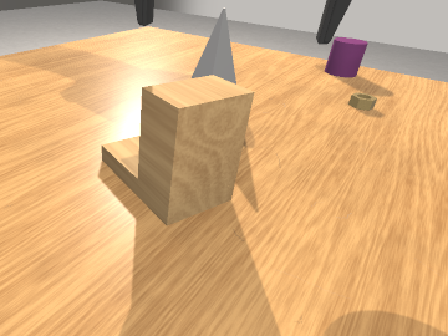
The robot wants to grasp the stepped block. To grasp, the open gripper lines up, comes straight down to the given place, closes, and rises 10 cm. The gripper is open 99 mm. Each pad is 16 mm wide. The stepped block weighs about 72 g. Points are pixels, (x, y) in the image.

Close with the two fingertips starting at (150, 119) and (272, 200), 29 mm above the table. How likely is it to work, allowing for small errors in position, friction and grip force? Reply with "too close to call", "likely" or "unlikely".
likely
